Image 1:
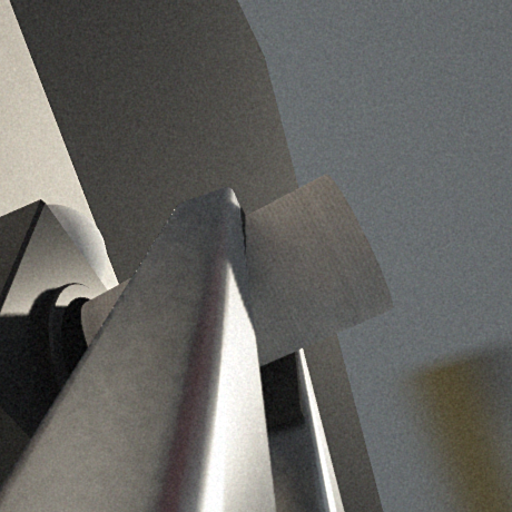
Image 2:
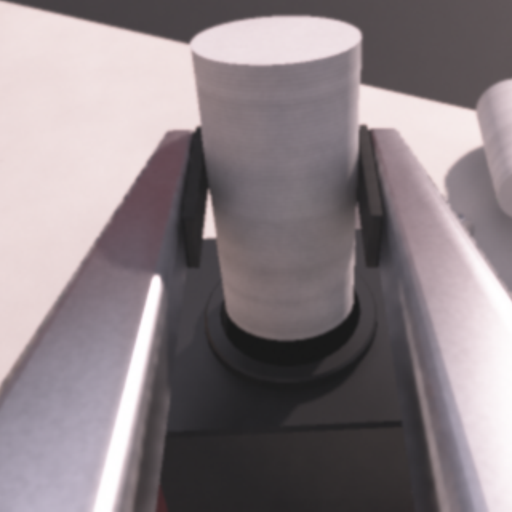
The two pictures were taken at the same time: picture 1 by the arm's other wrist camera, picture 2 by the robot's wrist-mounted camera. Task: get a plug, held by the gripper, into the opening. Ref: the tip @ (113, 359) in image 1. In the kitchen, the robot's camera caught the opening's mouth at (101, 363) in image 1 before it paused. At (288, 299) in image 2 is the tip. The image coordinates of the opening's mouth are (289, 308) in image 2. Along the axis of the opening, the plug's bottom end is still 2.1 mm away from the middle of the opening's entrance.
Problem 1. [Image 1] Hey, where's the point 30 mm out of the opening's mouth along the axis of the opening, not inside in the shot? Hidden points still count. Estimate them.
(278, 301)
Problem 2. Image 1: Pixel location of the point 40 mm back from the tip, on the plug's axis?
(346, 247)
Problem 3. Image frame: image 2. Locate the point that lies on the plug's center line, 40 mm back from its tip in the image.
(276, 52)
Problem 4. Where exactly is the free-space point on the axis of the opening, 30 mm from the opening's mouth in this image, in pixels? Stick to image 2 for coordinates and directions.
(277, 155)
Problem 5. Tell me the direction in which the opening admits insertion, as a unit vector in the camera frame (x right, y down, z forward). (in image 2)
[0.08, 0.82, 0.57]
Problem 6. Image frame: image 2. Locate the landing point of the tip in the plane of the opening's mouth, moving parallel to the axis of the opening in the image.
(289, 308)
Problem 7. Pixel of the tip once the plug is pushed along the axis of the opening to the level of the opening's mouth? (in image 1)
(101, 363)
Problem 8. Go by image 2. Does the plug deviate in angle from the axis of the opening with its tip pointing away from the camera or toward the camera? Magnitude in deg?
toward, 11 degrees
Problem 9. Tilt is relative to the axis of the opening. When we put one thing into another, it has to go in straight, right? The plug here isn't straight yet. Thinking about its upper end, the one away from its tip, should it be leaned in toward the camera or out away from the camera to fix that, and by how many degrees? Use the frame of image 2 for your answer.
In toward the camera, 11 degrees.
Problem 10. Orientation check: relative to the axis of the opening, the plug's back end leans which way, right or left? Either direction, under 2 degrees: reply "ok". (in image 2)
ok
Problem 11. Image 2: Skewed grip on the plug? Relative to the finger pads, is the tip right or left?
right
